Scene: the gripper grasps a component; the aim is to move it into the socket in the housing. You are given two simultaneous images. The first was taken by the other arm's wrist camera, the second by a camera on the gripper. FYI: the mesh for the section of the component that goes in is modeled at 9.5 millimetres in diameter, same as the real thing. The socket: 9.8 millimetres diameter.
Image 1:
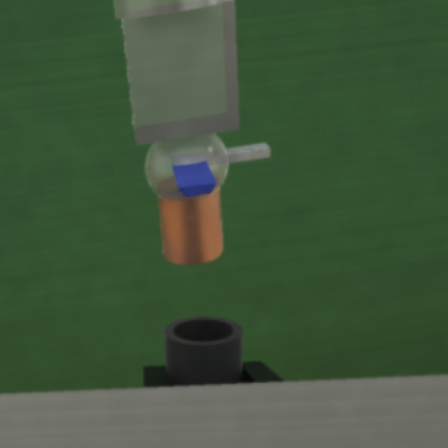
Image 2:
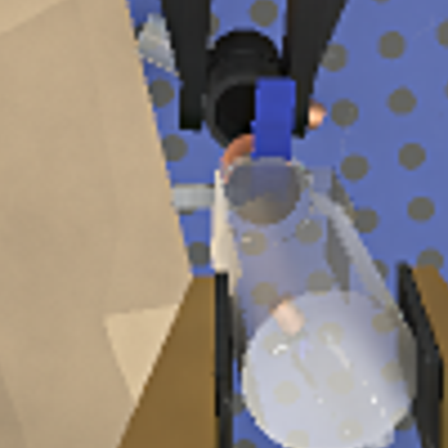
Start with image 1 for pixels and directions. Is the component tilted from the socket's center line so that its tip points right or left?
right
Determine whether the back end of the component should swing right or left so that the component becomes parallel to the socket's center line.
right
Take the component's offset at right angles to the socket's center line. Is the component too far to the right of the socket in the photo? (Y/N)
N
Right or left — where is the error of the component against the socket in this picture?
Left
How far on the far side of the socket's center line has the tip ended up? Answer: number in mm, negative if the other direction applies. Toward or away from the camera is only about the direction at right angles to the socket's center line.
2.9
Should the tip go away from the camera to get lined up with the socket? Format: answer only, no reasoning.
no
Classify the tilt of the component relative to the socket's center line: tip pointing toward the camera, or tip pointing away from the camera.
away
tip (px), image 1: [193, 253]
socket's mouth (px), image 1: [203, 330]
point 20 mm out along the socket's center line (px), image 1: [201, 209]
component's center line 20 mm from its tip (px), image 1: [183, 128]
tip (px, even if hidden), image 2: [254, 165]
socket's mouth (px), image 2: [246, 113]
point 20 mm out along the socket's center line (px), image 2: [249, 167]
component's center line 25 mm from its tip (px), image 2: [276, 223]
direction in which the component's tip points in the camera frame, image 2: [-0.11, -0.25, 0.96]
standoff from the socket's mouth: 12.3 mm
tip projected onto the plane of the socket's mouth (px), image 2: [252, 133]
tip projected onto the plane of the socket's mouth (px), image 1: [194, 323]
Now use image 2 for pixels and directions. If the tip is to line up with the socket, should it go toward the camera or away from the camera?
toward
